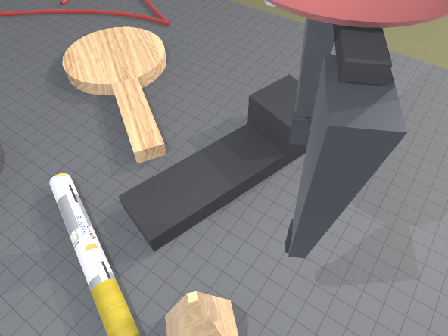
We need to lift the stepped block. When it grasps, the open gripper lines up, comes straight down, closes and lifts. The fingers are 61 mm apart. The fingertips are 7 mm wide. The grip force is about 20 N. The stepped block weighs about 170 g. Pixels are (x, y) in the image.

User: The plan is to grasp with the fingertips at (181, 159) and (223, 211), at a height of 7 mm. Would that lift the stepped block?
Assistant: Yes.
